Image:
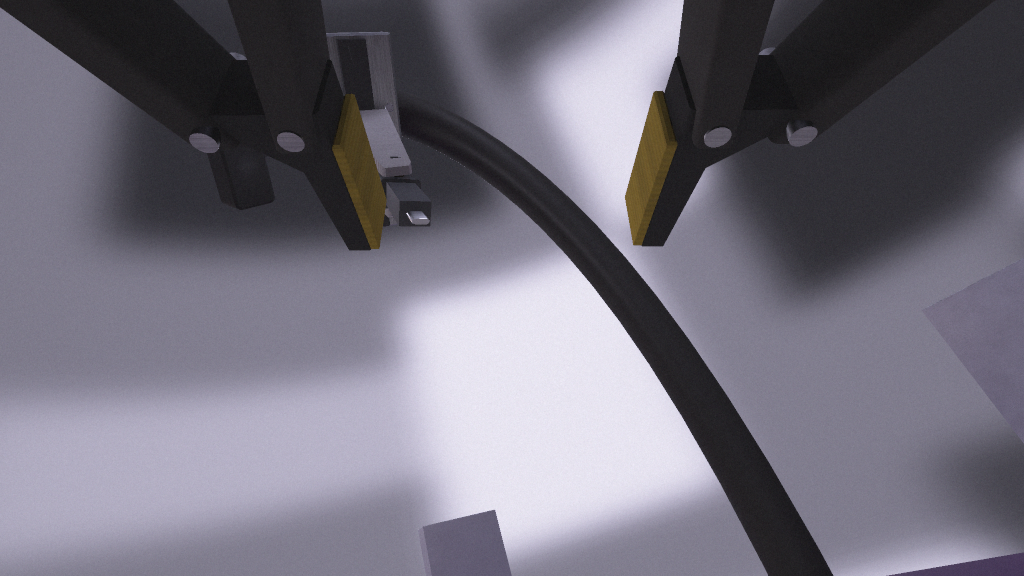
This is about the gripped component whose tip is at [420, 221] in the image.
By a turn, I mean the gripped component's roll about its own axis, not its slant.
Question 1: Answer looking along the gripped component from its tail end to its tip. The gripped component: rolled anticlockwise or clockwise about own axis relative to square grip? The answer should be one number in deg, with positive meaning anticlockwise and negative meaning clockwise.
+9
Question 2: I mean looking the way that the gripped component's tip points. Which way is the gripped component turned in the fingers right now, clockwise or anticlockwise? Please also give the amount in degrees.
9 deg anticlockwise
